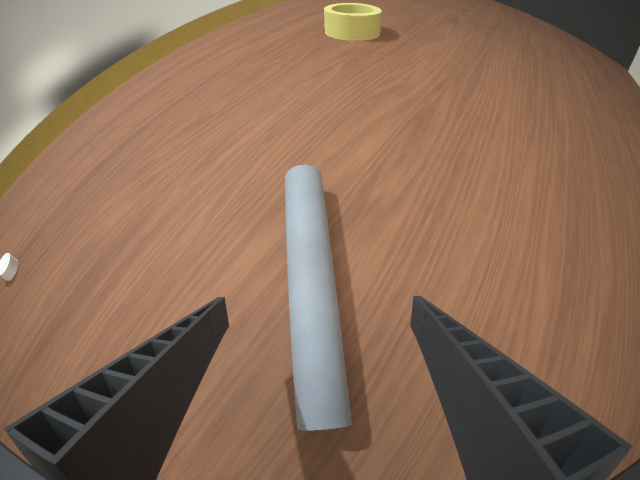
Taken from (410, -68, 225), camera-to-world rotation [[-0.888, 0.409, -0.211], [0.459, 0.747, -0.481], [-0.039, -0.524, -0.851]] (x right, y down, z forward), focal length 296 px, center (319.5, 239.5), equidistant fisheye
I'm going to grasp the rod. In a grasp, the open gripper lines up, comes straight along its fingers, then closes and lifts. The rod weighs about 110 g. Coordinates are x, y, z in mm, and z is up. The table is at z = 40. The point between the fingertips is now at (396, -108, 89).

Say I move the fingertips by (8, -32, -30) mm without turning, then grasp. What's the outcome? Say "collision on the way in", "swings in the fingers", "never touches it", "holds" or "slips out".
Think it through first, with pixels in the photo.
Open fingertips: (214, 288) and (359, 288)
Their height above the table: 19 mm
Way in: clear.
The fingers overlap it by 22 mm from their tips.
Width at the pads: 28 mm
Once gripped, the pads press on it head-on.
Weight: about 110 g
Center of mass: (311, 281)
The pads can hold that.
Answer: holds

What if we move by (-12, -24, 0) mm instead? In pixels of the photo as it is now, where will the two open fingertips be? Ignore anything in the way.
(233, 264) and (405, 262)

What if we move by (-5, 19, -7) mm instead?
(253, 344) and (436, 341)

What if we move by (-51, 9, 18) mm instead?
(325, 267) and (506, 261)

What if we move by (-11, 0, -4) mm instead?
(249, 305) and (427, 302)

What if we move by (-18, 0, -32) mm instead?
(270, 316) and (422, 313)

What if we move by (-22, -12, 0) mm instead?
(257, 274) and (431, 272)

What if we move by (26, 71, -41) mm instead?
(257, 452) and (417, 450)
